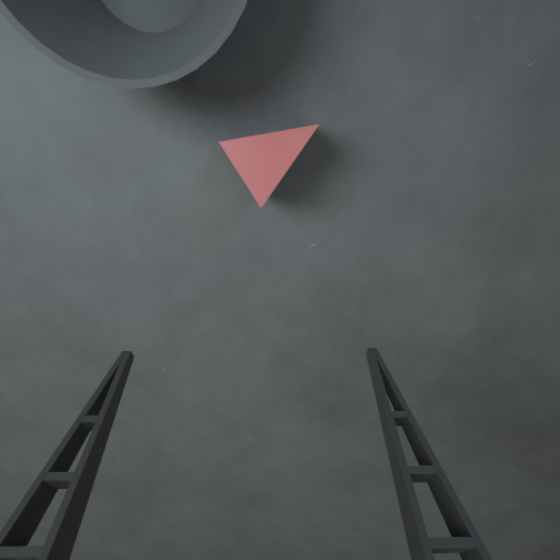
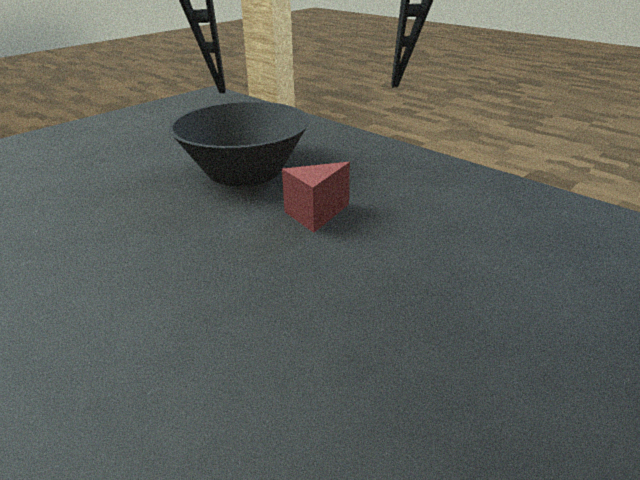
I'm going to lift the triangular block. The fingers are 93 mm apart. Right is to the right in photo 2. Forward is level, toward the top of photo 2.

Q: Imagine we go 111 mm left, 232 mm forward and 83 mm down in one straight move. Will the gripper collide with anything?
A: Yes
